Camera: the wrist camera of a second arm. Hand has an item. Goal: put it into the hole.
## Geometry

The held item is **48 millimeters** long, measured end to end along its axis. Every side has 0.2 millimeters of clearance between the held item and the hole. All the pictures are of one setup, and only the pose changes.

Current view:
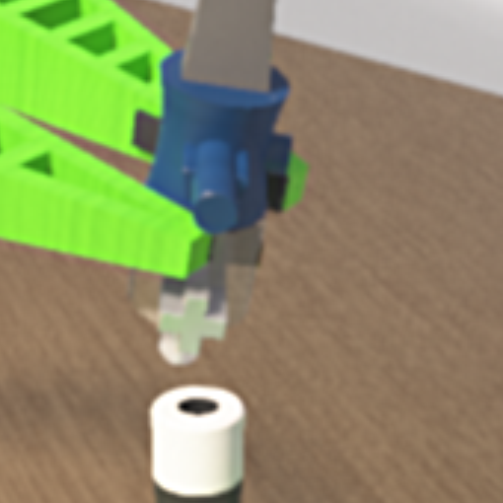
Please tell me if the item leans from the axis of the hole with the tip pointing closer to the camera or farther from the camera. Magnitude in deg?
Farther, 11°
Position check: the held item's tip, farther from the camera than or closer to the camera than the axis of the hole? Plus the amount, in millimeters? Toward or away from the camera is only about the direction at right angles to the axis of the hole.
Farther, 2.4 mm
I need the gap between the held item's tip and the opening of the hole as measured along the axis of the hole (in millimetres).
5.7 mm

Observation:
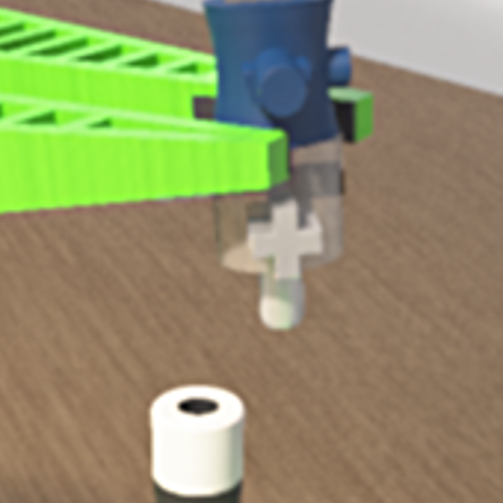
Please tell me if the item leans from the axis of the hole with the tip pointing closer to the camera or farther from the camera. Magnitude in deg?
Closer, 3°
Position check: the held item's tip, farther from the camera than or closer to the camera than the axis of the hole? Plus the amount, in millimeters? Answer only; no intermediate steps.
Closer, 1.6 mm
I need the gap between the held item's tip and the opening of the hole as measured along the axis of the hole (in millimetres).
11.6 mm
